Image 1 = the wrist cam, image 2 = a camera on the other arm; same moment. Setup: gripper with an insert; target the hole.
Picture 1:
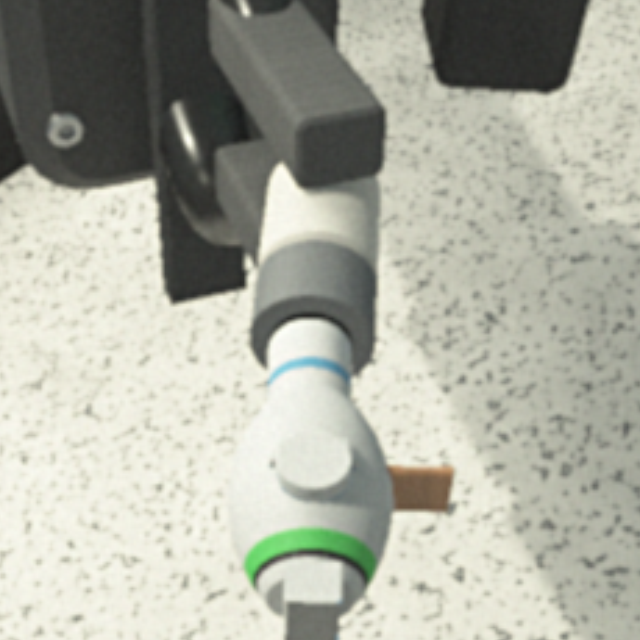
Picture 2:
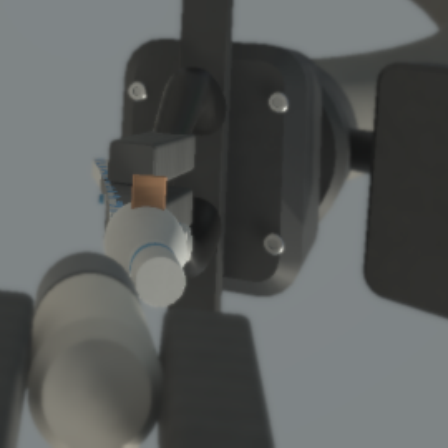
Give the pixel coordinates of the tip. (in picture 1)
(309, 346)

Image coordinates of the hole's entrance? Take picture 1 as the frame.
(312, 342)

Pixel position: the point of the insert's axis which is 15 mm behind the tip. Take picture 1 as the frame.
(310, 492)

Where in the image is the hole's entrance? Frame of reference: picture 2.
(86, 304)

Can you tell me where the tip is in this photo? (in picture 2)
(160, 281)

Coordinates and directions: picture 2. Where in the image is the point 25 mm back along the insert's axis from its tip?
(137, 226)

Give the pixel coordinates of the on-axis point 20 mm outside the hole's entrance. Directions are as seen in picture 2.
(81, 259)

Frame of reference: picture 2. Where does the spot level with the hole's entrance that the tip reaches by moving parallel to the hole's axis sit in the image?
(172, 308)

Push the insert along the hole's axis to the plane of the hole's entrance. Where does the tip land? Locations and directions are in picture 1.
(317, 262)

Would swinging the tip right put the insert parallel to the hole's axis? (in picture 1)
Yes

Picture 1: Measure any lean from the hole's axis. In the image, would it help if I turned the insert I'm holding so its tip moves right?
Yes

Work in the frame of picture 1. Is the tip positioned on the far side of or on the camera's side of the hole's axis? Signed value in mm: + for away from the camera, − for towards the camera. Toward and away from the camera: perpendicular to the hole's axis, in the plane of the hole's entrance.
-10.0

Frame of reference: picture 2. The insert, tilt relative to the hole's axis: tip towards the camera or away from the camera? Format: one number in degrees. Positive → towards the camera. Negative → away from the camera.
-4

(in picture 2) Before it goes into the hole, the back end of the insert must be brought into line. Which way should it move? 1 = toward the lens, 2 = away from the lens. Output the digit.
2
